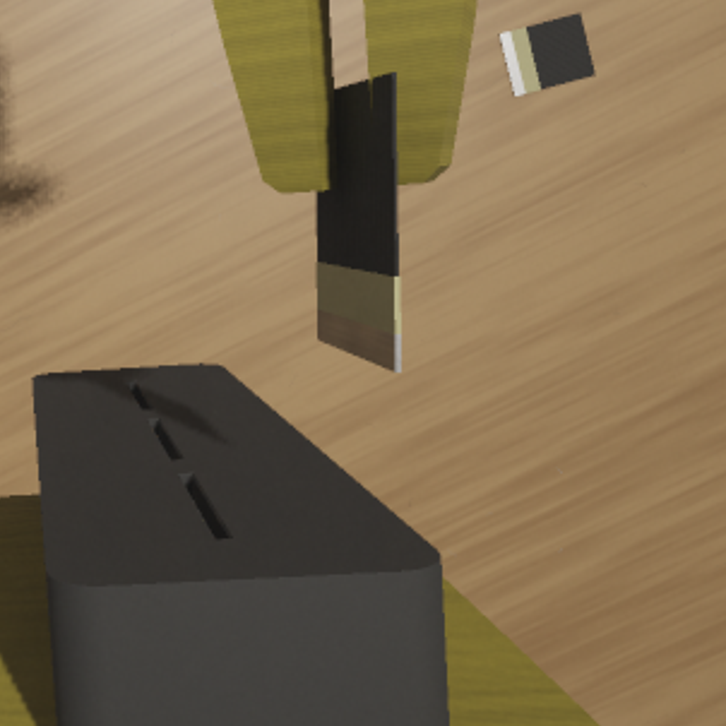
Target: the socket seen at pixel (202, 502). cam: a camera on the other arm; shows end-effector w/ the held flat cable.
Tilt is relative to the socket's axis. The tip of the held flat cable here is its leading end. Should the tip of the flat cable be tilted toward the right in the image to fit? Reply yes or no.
yes
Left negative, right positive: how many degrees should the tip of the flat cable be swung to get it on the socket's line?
2°
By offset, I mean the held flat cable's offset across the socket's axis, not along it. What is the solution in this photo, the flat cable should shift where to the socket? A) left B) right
A
